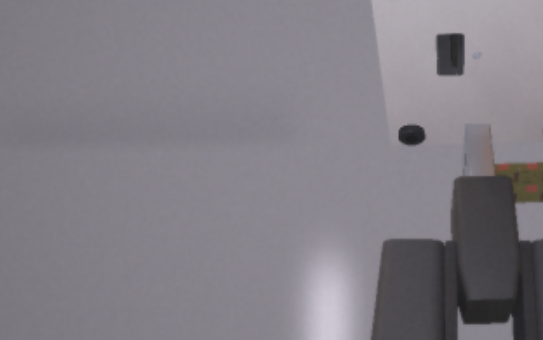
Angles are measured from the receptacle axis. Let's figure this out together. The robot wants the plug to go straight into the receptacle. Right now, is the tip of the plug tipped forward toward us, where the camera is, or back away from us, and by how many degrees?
Back away from us, 3 degrees.

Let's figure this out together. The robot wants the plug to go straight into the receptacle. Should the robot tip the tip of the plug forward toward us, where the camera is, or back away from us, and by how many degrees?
Forward toward us, 3 degrees.

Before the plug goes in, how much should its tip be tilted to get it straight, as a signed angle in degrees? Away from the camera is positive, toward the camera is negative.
-3°

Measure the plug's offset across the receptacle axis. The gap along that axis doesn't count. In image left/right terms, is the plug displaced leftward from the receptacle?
No

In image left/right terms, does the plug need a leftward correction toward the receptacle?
Yes
